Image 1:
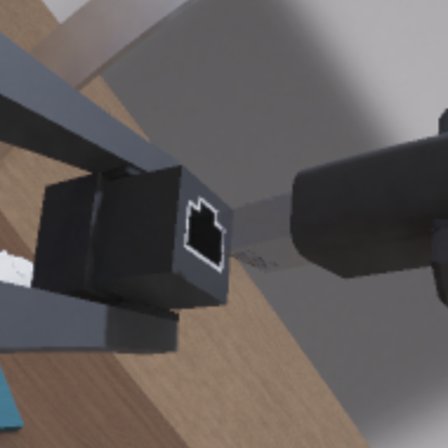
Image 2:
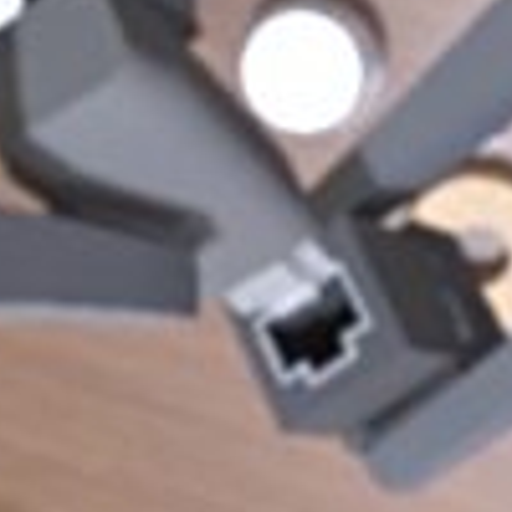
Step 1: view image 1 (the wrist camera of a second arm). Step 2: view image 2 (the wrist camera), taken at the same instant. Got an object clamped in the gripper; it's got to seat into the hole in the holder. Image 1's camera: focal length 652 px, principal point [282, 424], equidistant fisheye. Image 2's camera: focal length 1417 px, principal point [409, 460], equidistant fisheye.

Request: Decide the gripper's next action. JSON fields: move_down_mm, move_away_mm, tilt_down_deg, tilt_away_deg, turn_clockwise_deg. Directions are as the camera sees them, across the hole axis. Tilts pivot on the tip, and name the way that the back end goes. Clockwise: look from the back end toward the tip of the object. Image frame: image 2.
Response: {"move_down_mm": 5.7, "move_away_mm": 0.4, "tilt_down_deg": 12, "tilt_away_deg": 11, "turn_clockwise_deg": 0}
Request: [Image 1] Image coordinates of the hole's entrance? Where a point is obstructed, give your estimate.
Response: [205, 237]
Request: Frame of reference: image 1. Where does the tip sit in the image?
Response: [245, 243]
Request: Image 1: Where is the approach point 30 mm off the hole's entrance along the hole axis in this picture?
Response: [376, 217]
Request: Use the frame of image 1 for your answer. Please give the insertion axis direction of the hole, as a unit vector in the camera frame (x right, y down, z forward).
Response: [-0.93, 0.00, 0.37]
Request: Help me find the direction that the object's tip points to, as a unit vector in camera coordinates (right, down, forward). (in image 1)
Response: [-0.79, 0.01, 0.61]
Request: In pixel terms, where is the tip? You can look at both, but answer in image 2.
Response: [279, 266]
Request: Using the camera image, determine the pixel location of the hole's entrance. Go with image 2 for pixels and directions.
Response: [311, 323]
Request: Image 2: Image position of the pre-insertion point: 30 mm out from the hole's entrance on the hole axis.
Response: [153, 295]
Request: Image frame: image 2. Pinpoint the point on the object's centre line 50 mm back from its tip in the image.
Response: [75, 86]
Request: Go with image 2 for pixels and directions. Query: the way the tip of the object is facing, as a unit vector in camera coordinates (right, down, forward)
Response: [0.24, 0.17, 0.96]
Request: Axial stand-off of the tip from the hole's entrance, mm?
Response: 10 mm
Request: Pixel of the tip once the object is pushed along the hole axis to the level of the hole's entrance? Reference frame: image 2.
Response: [324, 277]
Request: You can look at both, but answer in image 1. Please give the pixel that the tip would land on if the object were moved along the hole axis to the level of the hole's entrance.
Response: [192, 250]
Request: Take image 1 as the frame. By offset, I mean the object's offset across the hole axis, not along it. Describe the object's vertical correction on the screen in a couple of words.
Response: Move it up
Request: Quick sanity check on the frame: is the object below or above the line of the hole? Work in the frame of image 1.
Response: Below
